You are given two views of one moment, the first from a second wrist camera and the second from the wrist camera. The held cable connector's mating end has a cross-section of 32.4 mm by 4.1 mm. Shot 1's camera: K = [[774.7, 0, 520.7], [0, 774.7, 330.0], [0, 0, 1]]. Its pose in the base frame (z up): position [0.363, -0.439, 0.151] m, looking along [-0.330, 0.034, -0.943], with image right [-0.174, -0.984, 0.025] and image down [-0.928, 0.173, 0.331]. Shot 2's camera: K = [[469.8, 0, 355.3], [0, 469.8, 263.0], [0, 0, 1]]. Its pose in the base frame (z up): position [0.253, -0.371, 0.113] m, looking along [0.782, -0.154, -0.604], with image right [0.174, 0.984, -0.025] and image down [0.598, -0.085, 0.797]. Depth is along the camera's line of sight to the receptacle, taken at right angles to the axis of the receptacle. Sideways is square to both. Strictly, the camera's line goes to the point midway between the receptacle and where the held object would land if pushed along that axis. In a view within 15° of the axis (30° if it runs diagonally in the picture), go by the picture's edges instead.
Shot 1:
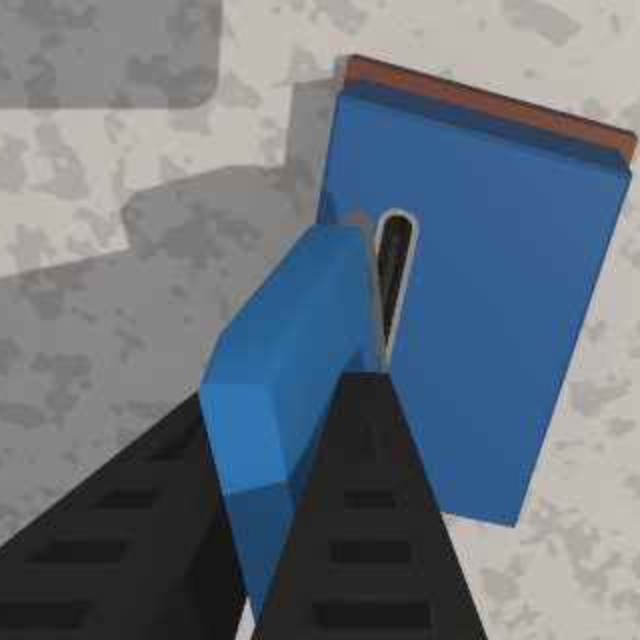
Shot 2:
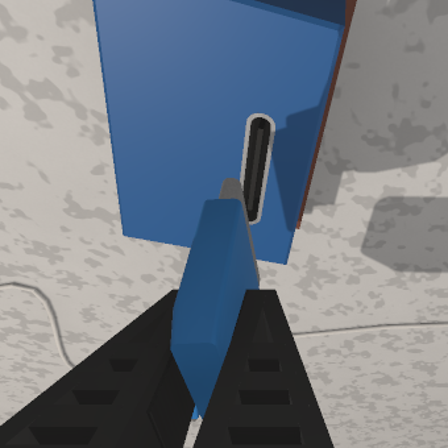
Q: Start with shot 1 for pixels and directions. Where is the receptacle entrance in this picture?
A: (381, 306)
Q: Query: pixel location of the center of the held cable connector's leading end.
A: (369, 313)
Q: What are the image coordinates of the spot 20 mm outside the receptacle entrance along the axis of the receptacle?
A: (359, 359)
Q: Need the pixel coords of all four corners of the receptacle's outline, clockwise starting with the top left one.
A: (386, 213), (414, 220), (377, 389), (351, 383)
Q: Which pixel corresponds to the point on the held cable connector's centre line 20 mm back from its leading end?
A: (331, 387)
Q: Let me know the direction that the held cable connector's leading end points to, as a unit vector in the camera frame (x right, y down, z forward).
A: [0.07, -0.48, 0.87]
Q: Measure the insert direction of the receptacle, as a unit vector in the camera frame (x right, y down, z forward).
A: [0.00, -0.42, 0.91]
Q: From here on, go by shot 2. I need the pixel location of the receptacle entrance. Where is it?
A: (254, 174)
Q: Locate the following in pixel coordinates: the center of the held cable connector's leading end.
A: (243, 235)
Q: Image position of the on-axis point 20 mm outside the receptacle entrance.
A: (241, 229)
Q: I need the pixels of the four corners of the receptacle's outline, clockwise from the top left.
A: (251, 116), (272, 121), (256, 222), (239, 218)
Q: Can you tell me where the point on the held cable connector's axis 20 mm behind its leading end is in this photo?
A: (232, 297)
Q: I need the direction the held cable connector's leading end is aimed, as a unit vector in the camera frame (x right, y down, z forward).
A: [-0.07, -0.68, 0.73]
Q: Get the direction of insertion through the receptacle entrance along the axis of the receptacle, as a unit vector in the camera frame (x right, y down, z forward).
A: [0.00, -0.74, 0.68]
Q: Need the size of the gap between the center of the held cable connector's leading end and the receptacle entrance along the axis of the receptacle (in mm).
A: 16.1 mm
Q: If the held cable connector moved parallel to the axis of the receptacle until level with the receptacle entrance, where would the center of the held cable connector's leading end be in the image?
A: (253, 192)
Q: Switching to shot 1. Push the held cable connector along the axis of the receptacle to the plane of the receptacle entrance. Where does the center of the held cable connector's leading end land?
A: (386, 275)
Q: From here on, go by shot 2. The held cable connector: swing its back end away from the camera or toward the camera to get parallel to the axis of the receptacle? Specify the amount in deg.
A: Away, 5.4 degrees
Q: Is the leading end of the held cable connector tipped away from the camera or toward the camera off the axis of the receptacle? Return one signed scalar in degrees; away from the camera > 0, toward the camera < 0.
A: +5.4
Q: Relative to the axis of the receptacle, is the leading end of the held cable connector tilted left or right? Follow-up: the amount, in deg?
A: Left, 2.1 degrees
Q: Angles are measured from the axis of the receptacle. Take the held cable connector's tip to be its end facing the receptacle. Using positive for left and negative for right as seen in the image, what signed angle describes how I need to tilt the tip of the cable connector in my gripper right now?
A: -2.1°
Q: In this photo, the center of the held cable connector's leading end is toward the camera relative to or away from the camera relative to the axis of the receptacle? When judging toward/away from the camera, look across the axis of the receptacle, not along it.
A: Away
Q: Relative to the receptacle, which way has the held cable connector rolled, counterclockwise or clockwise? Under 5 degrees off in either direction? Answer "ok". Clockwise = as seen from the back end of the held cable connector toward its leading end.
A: Counterclockwise
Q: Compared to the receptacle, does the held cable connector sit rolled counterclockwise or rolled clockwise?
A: Counterclockwise
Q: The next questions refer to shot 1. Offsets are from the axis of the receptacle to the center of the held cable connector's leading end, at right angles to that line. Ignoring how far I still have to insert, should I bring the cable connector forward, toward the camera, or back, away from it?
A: I should bring it back.
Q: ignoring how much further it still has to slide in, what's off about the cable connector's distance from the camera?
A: it's too close
